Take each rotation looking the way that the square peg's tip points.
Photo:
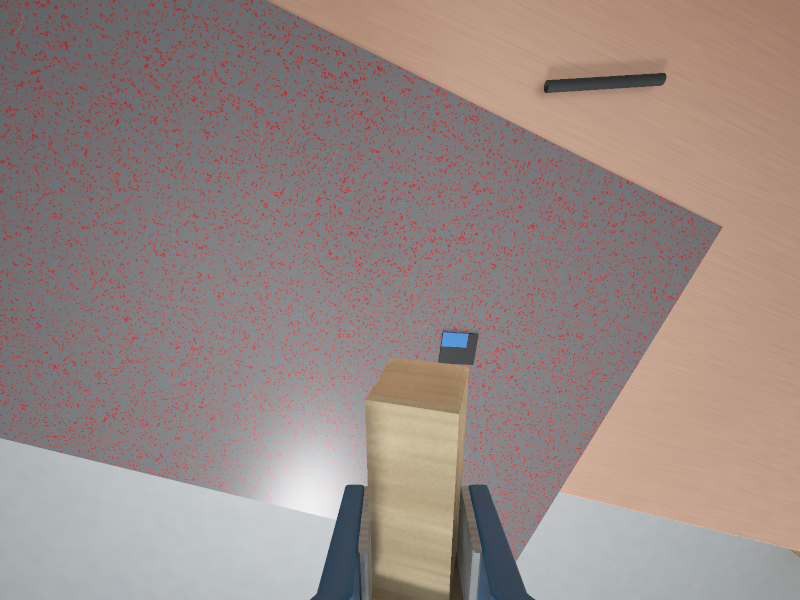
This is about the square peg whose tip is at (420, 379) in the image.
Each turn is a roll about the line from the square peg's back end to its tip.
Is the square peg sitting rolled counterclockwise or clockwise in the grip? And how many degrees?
15 degrees counterclockwise
